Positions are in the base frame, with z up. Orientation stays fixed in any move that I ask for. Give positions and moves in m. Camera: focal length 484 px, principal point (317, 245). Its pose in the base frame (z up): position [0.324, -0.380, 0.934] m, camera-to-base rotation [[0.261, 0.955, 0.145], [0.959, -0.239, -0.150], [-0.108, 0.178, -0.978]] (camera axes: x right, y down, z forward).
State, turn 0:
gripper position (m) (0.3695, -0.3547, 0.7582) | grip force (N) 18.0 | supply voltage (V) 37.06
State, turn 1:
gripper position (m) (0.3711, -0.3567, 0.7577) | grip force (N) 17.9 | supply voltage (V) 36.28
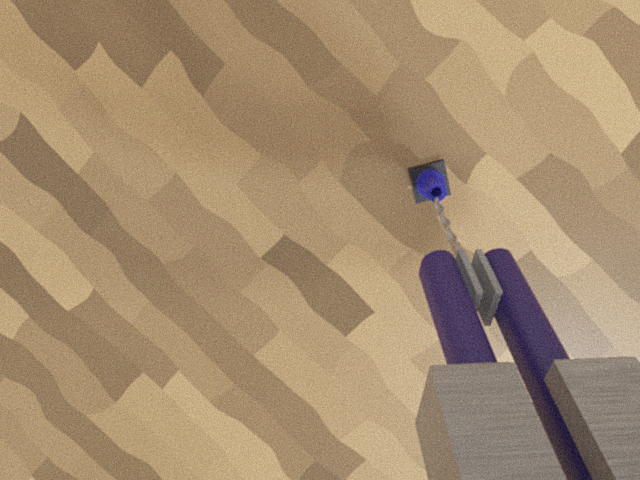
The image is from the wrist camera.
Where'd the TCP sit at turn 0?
(0.3695, -0.3547, 0.7582)
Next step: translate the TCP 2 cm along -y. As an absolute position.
(0.3711, -0.3767, 0.7577)
